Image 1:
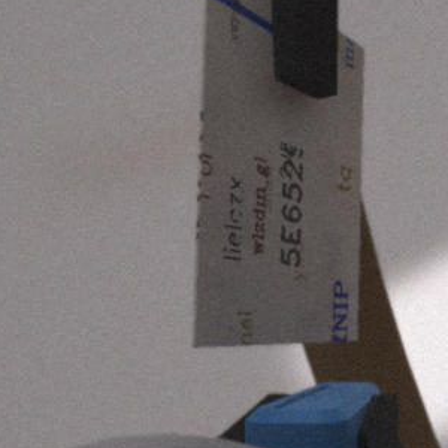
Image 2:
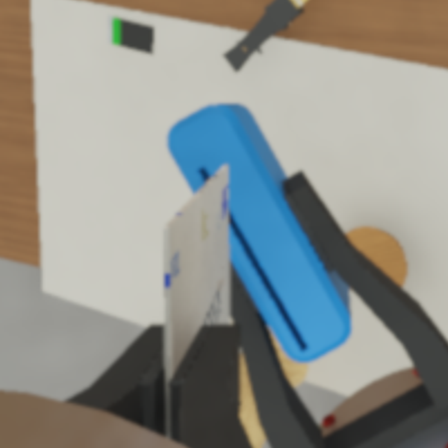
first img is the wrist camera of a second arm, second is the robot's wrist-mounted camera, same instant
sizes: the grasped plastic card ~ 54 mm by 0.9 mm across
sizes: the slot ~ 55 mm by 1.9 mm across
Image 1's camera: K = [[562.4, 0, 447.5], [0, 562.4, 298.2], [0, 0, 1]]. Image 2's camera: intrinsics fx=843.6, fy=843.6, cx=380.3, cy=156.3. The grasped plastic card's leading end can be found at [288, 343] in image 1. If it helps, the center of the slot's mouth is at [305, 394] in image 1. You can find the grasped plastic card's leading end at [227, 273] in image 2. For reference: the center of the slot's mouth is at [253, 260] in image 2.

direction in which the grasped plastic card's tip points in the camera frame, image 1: [-0.02, 1.00, -0.04]
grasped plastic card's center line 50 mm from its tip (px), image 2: [201, 335]
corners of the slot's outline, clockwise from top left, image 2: [198, 172], [205, 168], [307, 346], [301, 350]
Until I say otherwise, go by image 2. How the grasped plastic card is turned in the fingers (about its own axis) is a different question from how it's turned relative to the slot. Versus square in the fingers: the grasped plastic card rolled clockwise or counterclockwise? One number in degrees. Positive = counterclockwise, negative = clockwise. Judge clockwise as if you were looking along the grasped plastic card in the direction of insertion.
0
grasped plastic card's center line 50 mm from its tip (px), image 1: [294, 143]
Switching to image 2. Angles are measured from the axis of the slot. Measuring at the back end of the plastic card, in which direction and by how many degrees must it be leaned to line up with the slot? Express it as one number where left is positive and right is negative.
+2°
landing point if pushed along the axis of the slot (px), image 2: [233, 263]
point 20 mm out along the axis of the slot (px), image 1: [307, 311]
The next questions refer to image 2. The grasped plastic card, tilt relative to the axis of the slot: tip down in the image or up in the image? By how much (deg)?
up, 1°
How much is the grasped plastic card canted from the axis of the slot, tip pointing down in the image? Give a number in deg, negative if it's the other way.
-1
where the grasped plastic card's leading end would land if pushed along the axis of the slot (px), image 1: [287, 393]
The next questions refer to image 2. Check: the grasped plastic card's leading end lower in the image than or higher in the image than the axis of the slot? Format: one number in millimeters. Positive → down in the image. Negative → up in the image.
1
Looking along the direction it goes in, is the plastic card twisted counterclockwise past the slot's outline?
No.
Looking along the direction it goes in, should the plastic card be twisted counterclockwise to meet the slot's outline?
Yes.
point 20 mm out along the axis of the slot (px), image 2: [245, 276]
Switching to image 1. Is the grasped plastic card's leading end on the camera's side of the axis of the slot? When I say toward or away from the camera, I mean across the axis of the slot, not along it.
no
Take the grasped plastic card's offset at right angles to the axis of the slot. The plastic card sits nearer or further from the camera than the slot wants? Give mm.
Further, 3 mm.
